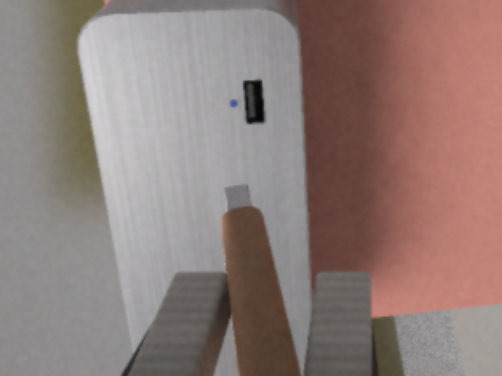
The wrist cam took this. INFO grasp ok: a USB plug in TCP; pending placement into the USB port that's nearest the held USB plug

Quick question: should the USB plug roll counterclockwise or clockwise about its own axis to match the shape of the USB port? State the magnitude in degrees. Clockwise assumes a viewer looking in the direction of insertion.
0 degrees

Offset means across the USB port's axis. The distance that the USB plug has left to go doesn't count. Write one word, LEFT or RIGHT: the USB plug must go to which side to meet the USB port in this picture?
RIGHT

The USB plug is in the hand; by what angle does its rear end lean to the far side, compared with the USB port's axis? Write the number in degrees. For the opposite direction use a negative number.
-1

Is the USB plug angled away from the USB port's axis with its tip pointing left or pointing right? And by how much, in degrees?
9 degrees left

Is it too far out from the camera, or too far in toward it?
Too far out from the camera, 4.2 mm.

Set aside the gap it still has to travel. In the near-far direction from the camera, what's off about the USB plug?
It's too far from the camera.
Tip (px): (238, 211)
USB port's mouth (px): (254, 102)
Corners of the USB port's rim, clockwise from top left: (242, 80), (262, 79), (265, 122), (246, 124)
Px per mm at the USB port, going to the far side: 3.5
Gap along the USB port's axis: 44.6 mm
